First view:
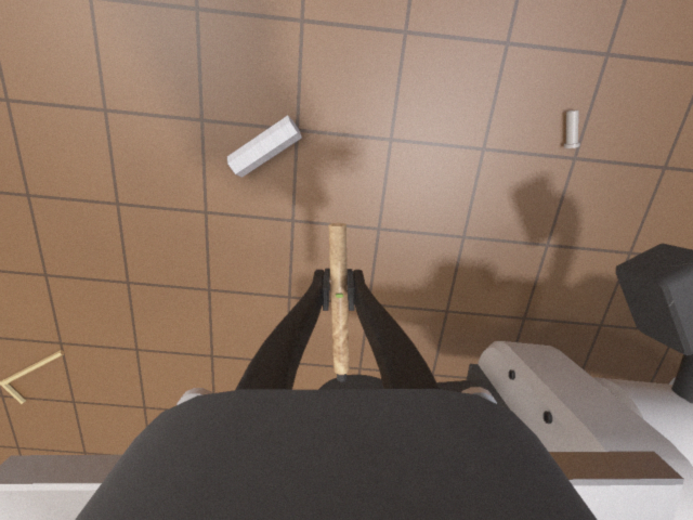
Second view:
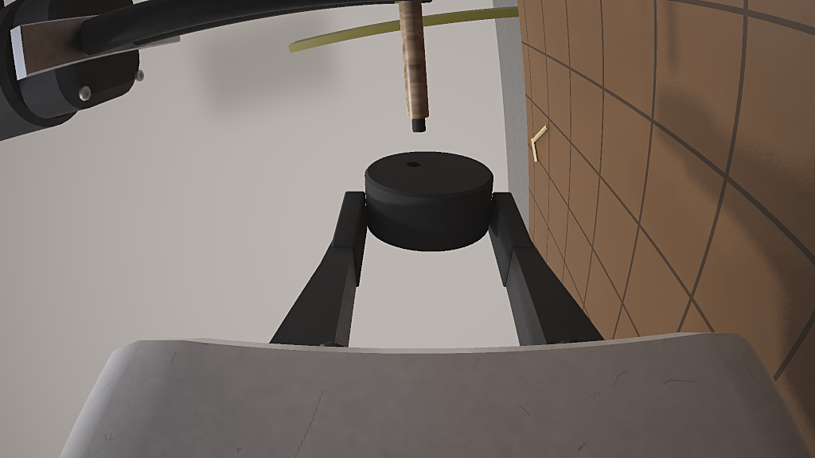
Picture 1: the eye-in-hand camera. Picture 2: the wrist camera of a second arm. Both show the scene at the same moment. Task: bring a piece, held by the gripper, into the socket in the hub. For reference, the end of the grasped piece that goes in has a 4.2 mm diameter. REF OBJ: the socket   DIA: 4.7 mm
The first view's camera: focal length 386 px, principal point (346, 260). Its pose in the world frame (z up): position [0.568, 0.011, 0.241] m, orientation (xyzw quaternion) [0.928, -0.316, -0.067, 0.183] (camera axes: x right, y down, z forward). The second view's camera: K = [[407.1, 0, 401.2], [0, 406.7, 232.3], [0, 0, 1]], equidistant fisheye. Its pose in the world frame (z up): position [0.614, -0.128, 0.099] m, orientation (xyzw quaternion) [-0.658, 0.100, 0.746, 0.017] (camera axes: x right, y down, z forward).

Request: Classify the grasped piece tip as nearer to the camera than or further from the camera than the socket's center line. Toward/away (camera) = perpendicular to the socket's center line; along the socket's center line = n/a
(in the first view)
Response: Further
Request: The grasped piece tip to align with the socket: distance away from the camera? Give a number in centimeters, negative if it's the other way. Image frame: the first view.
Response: -0.14
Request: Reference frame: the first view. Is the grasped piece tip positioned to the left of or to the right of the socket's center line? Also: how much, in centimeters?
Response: 0.27 cm left
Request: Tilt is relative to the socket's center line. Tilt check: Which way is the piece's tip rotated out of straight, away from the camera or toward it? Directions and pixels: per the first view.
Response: The tip is rotated 4.2° away from the camera.
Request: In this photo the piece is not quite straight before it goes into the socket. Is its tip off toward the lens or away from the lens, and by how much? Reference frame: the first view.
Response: Away from the lens, 4.2°
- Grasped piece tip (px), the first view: (341, 379)
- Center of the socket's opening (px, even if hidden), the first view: (347, 401)
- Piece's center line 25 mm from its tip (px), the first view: (340, 327)
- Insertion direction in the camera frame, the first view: [-0.01, 0.97, 0.23]
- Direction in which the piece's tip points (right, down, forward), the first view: [0.02, 0.95, 0.30]
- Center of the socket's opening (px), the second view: (414, 164)
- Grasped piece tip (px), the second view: (419, 131)
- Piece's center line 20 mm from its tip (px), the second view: (414, 68)
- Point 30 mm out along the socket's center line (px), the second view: (415, 69)
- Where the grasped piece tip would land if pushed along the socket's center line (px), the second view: (418, 161)
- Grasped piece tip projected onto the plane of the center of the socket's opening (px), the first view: (341, 399)
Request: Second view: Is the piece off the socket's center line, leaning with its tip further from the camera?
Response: No
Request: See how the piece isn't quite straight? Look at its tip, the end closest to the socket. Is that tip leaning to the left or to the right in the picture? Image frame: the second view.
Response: Right
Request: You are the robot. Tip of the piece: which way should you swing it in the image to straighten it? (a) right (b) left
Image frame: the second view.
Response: b
